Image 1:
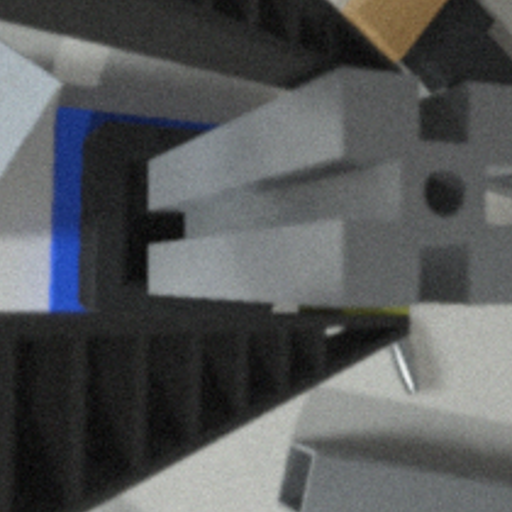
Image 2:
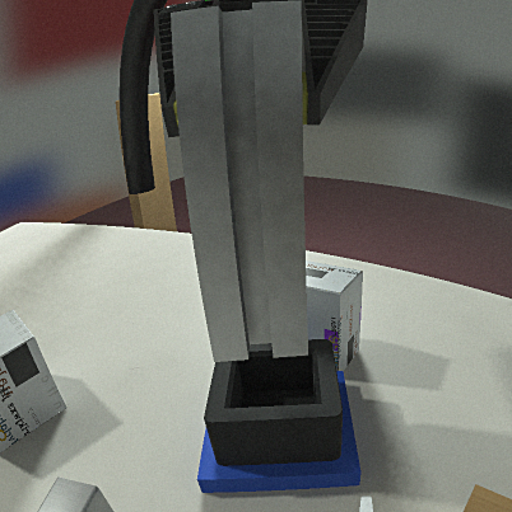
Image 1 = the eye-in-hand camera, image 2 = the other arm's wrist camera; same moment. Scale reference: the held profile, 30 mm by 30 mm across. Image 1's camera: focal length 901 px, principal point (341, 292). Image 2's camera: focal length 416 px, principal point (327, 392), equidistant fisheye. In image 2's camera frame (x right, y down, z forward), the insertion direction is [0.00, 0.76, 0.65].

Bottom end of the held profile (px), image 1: (212, 229)
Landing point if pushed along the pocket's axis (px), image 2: (266, 376)
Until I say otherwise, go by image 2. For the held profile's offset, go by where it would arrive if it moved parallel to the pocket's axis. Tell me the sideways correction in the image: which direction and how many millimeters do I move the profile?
Right, 2.6 mm
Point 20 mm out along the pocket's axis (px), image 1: (214, 217)
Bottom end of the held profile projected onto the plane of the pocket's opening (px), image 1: (190, 232)
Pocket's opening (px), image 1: (190, 222)
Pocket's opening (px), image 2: (273, 375)
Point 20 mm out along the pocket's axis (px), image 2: (269, 329)
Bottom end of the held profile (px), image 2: (261, 333)
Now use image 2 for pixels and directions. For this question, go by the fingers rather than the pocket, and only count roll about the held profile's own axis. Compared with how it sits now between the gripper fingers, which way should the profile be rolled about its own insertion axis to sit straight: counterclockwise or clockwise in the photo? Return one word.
clockwise
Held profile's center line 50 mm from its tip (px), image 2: (248, 189)
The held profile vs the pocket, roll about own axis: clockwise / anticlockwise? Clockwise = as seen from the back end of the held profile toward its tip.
Anticlockwise
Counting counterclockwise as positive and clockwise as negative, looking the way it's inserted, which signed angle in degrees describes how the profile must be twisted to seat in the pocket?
-2°
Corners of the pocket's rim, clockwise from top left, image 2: (236, 354), (312, 350), (317, 400), (229, 405)
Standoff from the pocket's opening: 18.9 mm
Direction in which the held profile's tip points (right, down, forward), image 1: [-0.43, -0.02, 0.90]
